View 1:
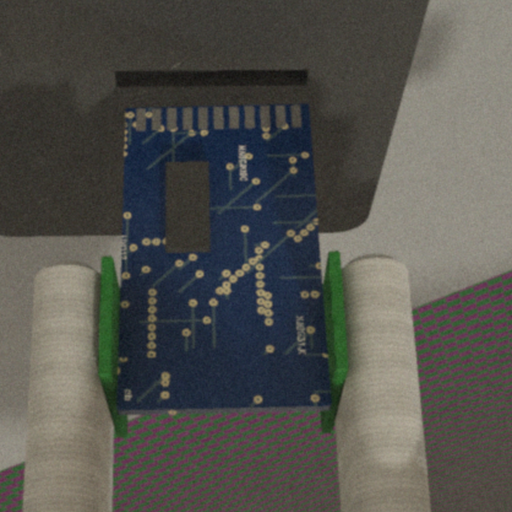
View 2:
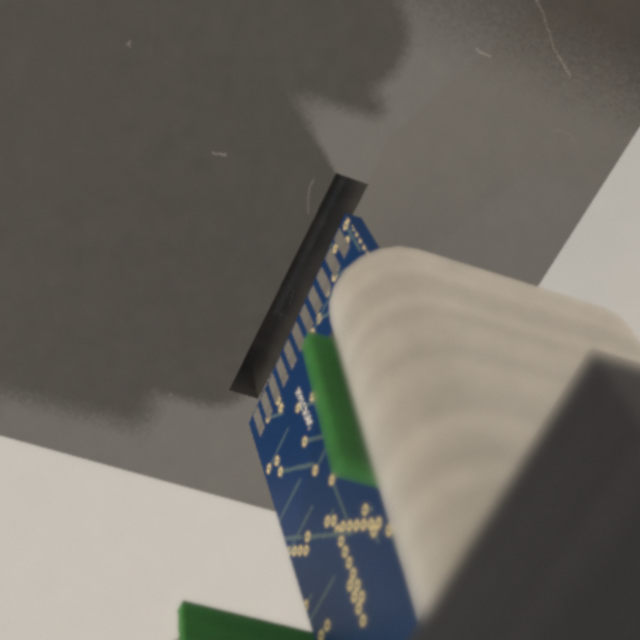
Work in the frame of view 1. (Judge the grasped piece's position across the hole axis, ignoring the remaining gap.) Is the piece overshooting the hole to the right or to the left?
right
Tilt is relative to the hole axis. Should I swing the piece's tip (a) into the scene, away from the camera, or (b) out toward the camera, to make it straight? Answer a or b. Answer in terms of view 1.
b
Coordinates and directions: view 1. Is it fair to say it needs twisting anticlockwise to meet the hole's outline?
No
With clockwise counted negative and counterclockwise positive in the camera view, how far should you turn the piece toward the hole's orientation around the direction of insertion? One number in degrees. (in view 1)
-2.2°
